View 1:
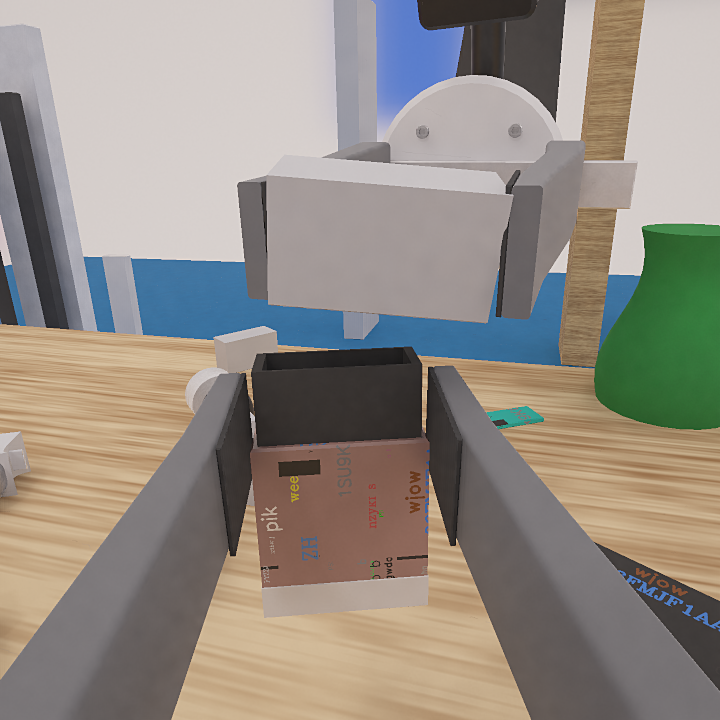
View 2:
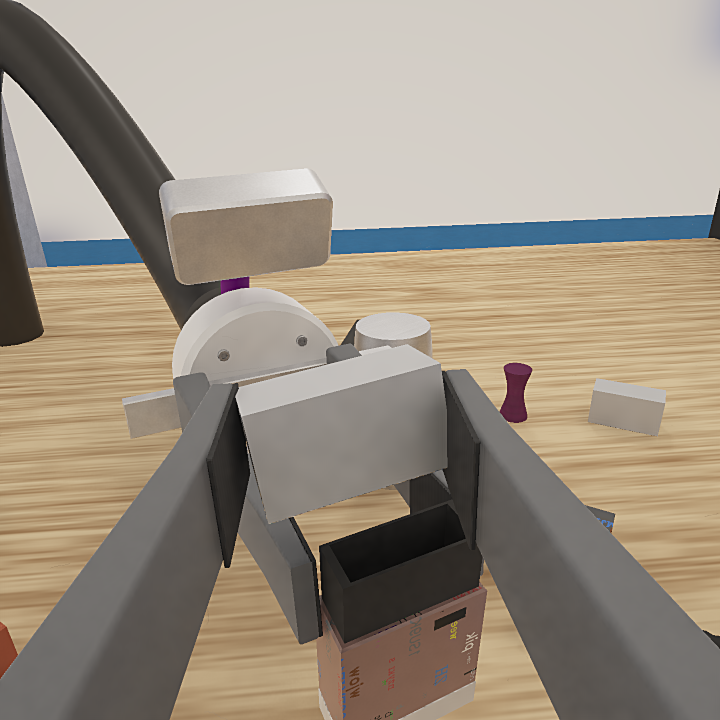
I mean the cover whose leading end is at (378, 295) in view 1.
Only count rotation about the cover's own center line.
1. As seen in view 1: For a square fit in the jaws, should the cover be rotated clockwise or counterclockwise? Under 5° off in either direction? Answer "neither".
Clockwise
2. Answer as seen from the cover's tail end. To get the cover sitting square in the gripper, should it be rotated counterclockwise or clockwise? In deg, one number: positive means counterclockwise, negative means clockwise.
-14
